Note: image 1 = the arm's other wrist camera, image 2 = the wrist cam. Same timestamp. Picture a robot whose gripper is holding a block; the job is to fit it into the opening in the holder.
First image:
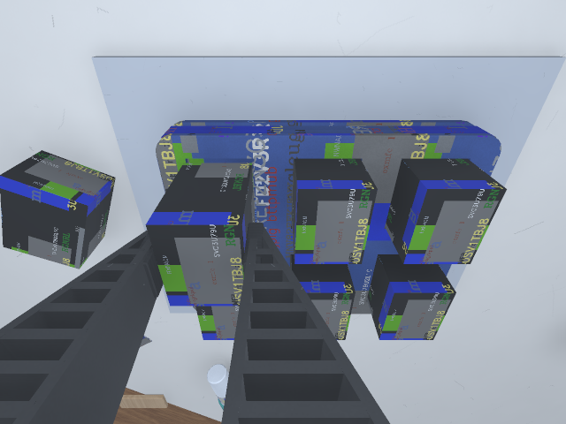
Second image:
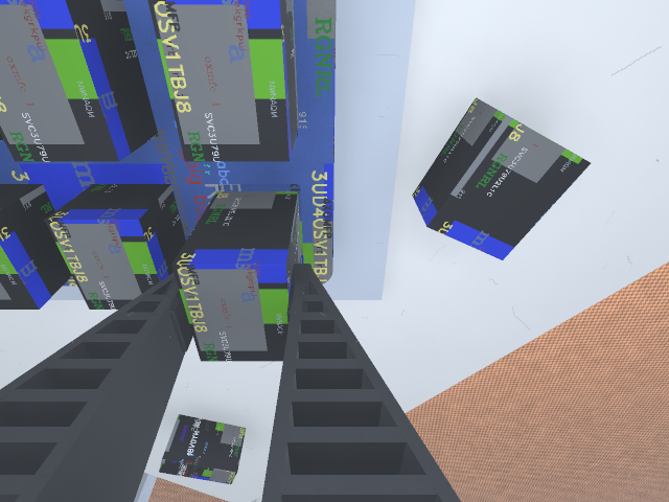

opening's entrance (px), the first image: (223, 196)
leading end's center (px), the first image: (222, 200)
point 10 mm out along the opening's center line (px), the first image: (221, 205)
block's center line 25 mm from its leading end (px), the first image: (214, 226)
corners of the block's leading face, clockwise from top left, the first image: (183, 162), (252, 162), (255, 232), (196, 232)
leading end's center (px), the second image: (262, 235)
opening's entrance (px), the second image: (264, 229)
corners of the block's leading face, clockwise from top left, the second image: (216, 191), (298, 191), (302, 274), (232, 274)
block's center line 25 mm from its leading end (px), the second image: (253, 266)
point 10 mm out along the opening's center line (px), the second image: (261, 240)
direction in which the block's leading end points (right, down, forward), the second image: [0.00, -0.56, 0.83]
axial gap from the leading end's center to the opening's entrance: 5.3 mm
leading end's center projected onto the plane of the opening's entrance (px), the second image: (264, 230)
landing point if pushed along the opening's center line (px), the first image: (223, 195)

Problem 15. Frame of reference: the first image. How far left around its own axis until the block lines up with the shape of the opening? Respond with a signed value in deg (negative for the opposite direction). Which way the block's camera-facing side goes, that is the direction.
0.0

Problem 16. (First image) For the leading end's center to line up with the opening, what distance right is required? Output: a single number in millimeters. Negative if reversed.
0.2

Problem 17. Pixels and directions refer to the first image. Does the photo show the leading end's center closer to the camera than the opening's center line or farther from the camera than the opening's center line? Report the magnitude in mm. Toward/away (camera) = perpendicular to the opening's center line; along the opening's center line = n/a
0.6 mm closer

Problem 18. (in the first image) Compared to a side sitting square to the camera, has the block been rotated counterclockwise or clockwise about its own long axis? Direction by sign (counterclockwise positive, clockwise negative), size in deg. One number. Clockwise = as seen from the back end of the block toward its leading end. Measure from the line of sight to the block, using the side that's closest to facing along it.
19.3
